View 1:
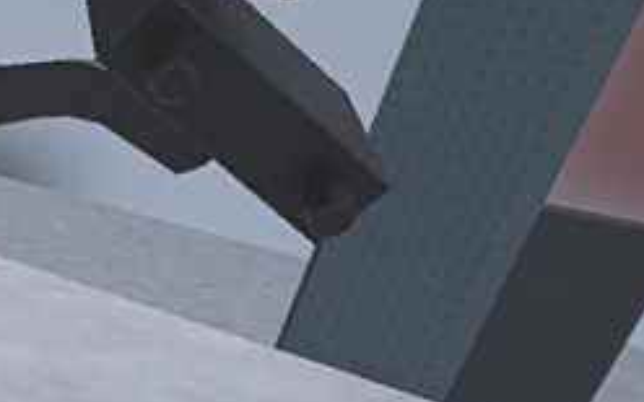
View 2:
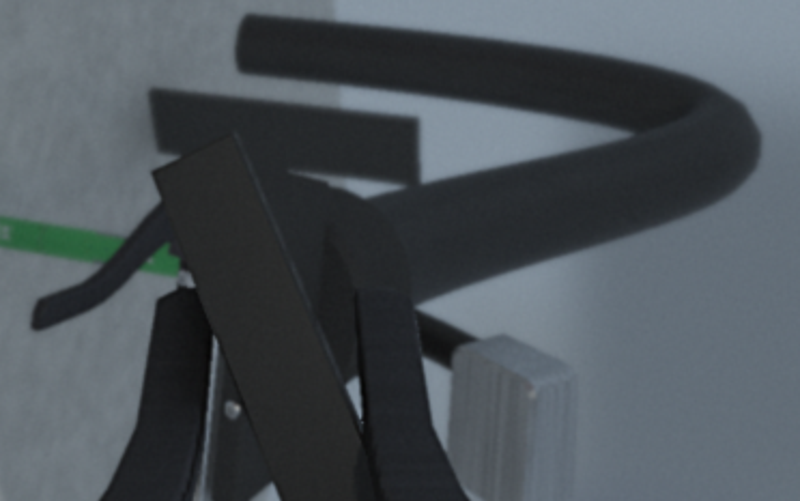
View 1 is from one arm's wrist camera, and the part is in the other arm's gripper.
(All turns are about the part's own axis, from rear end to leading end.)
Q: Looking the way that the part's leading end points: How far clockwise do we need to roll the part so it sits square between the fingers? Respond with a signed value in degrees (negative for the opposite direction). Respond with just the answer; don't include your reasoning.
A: 25
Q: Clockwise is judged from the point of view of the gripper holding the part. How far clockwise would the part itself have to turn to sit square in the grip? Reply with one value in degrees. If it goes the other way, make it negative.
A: 25
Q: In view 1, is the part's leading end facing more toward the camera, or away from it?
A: Toward
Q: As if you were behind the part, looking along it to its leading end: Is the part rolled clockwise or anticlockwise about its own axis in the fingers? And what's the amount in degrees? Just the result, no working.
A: 25° anticlockwise
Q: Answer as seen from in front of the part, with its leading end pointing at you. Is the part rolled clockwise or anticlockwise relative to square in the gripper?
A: Clockwise
